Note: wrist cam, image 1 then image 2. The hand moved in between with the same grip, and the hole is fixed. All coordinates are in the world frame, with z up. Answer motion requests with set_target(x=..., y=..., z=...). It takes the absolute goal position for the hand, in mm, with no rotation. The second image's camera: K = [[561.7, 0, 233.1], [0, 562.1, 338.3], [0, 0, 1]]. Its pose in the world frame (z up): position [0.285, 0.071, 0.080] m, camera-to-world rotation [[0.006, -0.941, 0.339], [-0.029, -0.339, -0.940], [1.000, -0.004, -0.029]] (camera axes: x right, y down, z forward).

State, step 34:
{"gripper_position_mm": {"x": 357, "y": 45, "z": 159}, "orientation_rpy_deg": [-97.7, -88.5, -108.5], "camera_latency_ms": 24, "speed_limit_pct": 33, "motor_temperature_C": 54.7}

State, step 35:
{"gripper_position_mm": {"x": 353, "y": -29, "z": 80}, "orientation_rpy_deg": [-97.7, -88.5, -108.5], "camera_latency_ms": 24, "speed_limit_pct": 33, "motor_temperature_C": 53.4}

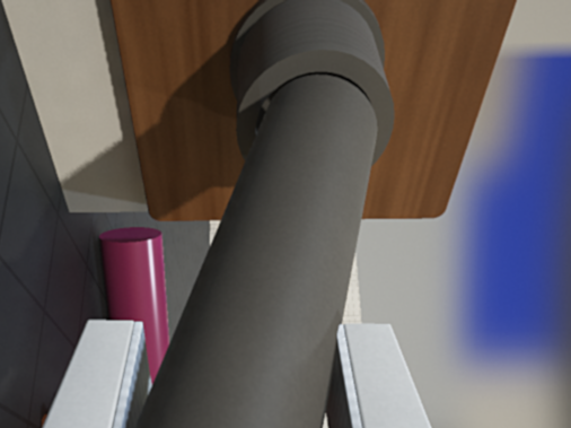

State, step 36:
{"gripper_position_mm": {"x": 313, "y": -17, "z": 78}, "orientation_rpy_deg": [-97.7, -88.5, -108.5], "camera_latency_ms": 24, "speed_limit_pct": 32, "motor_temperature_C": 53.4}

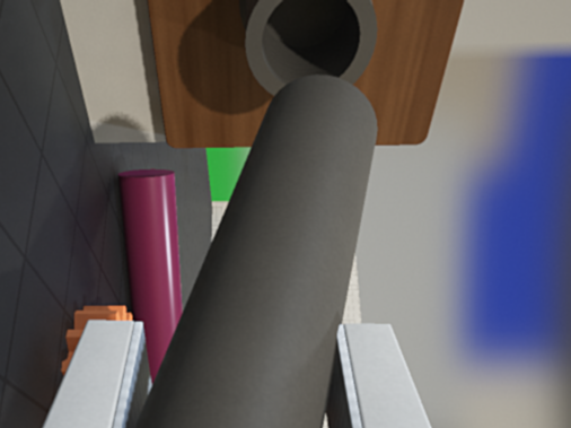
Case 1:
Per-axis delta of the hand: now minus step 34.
{"x": -44, "y": -62, "z": -81}
